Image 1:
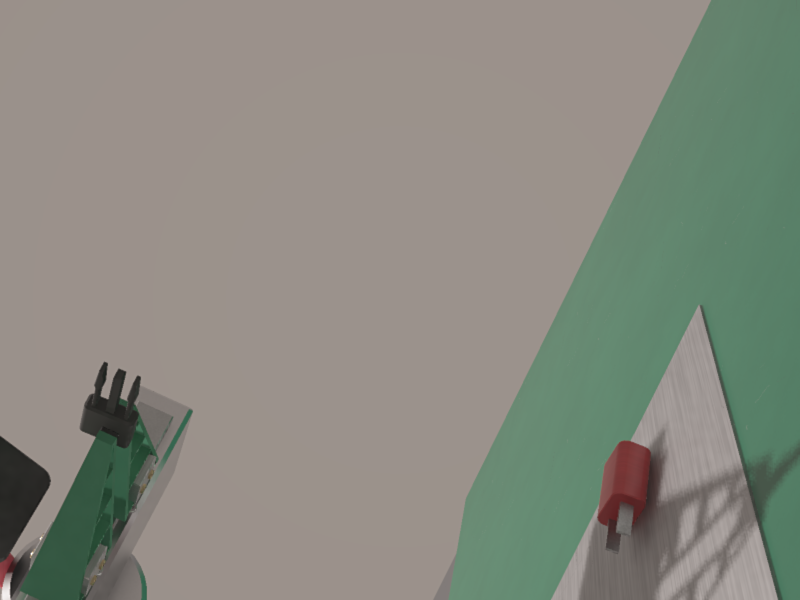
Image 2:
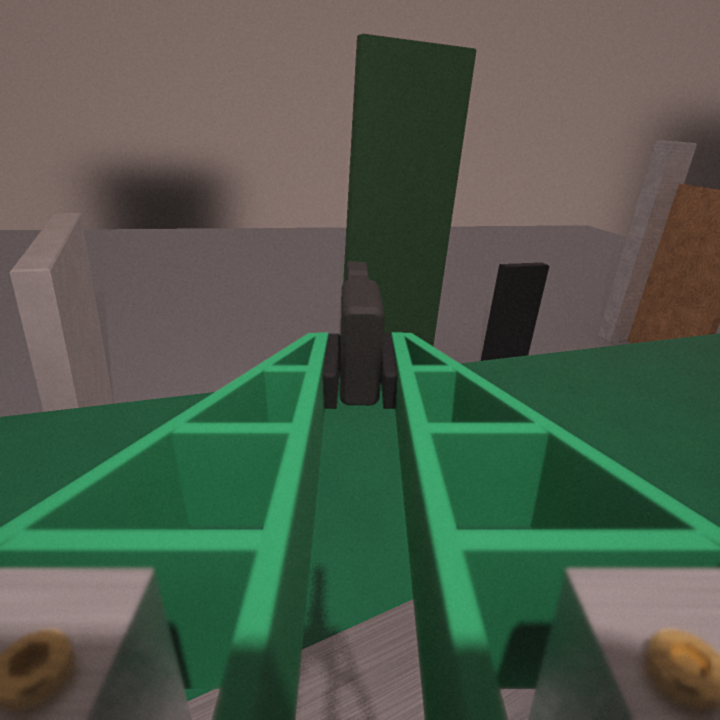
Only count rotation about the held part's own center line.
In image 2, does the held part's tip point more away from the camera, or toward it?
away
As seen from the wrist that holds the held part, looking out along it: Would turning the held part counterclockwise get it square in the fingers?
yes
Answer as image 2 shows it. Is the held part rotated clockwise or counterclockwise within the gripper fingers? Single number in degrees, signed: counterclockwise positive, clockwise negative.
-2
